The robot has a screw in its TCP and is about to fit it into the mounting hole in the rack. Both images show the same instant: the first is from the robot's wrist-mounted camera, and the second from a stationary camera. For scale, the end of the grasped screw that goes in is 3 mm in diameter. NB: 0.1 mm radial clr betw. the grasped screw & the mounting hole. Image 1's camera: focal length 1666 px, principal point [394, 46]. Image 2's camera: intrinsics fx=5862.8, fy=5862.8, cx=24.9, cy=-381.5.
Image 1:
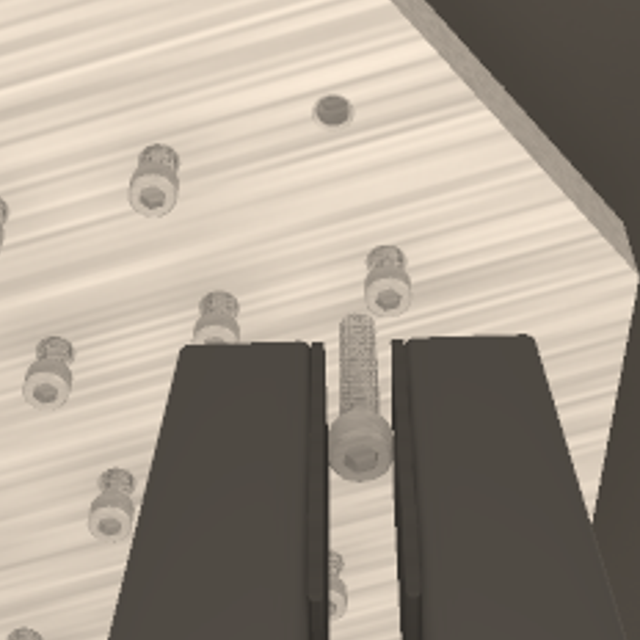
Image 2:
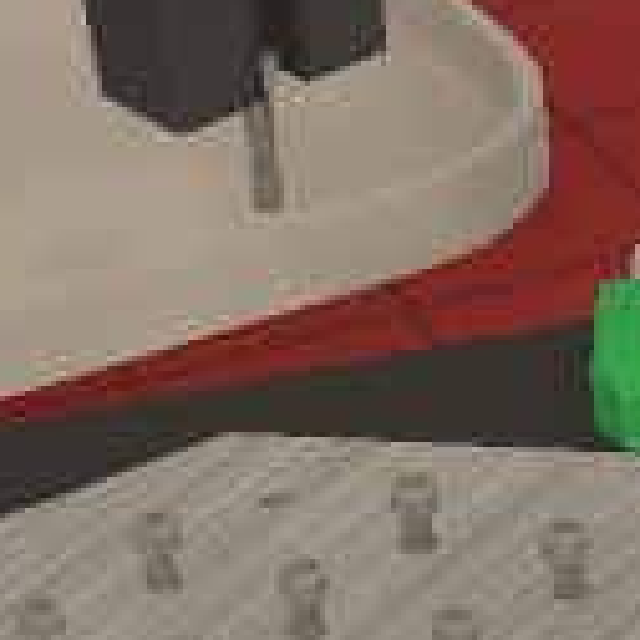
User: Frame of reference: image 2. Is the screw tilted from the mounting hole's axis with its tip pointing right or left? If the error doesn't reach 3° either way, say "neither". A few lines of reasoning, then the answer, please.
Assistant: Tip at [268, 206]
10 mm back along its center line: [258, 114]
If it were straight, that would be at [258, 114]
The difference has a component of 0.0 px left
At about 10.38 px/mm, that's 0.0 / 10.38 = 0.0 mm
Its tail end leans asin(0.0 / 10) = 0° that way
=> neither
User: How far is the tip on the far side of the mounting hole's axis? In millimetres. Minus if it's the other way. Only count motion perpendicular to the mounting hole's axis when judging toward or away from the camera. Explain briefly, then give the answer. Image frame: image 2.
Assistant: Image 2: tip at [268, 206], mounting hole at [273, 496]
Image 1: tip at [357, 326], mounting hole at [333, 113]
Let g be the gap along the axis, d the offset away from image 2's camera, and s the offset to the right in image 2
s ≈ 2.8 mm
In image 2 it looks 27.7 mm out along the axis: 0.86 g + 0.5 d = 27.7
In image 1 it looks 17.0 mm out along the axis: 0.46 g - 0.75 d + 0.47 s = 17.0
Solving: g = 32.7 mm, d = -0.9 mm
=> -0.9
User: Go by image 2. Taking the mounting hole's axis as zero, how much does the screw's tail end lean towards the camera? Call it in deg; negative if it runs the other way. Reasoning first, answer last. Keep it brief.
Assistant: Tip at [268, 206]
10 mm back along its center line: [258, 114]
If it were straight, that would be at [258, 114]
The difference has a component of 0.0 px closer to the camera
At about 4.67 px/mm, that's 0.0 / 4.67 = 0.0 mm
Its tail end leans asin(0.0 / 10) = 0° that way
=> 0
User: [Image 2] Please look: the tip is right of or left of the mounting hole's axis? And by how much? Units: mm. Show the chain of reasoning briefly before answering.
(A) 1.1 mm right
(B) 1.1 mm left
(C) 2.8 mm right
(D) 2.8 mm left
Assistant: Tip at [268, 206], mounting hole at [273, 496]
Gap along the axis ≈ 32.6 mm
Pushed straight in, it lands at [301, 498]
Its miss has a component of 27.9 px right
Scale that way ≈ 10.09 px/mm
Offset = 27.9 / 10.09 = 2.8 mm
=> C
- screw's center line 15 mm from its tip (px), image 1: [360, 447]
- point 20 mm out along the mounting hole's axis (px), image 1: [333, 220]
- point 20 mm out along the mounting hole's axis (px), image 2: [253, 319]
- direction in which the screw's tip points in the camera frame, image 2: [0.11, 0.92, 0.37]
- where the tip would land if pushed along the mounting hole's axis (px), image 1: [352, 133]
